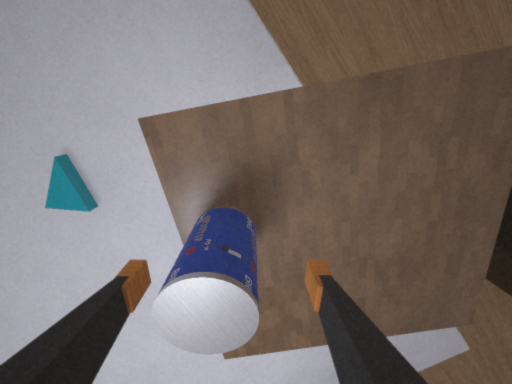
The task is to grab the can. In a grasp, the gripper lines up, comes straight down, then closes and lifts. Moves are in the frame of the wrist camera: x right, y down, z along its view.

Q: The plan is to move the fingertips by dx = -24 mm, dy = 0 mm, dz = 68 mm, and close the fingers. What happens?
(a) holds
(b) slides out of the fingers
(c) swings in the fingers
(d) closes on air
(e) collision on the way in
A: b

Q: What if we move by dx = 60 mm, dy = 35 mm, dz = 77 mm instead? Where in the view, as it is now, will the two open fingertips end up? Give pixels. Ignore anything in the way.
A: (269, 276) and (353, 276)

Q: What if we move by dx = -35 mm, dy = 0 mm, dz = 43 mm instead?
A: (131, 246) and (238, 246)
